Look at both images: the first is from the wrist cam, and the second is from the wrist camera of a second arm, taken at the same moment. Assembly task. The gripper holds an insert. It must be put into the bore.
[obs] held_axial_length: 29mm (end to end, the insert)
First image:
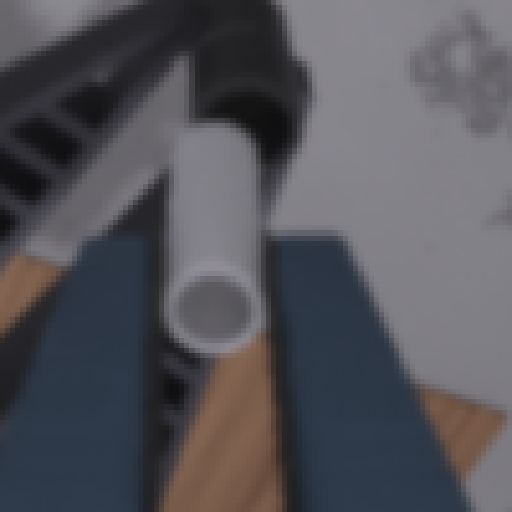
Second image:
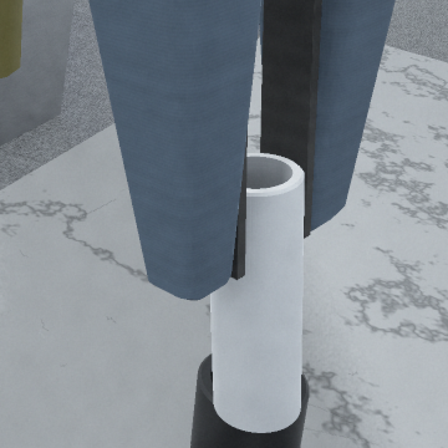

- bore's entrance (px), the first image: (248,128)
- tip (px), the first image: (214,161)
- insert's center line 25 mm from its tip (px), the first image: (214,288)
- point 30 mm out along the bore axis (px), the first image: (270,310)
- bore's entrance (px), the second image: (253,378)
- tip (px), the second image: (256,403)
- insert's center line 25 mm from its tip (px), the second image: (255,204)
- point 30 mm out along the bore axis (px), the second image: (284,150)
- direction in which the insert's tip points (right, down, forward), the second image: [0.10, 0.91, 0.39]
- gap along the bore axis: 0.0010 m
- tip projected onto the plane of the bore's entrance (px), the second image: (255,410)
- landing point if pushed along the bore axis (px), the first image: (214,155)
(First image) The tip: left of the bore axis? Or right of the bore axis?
left
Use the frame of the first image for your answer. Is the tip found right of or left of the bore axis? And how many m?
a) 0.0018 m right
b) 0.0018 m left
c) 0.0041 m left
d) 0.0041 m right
c
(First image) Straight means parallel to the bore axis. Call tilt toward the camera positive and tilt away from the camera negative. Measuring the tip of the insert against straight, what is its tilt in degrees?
-6.2°
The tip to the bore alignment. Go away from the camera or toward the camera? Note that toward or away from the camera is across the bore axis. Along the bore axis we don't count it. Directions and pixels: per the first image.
toward
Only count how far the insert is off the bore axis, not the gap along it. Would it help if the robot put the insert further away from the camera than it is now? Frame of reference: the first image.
No
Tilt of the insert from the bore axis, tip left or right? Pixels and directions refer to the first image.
right
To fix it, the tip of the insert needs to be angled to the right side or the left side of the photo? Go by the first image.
It needs to be angled to the left side.
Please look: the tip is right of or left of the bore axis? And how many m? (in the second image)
right, 0.0007 m
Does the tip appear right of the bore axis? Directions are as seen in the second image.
yes
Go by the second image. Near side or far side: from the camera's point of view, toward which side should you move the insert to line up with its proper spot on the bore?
Far side
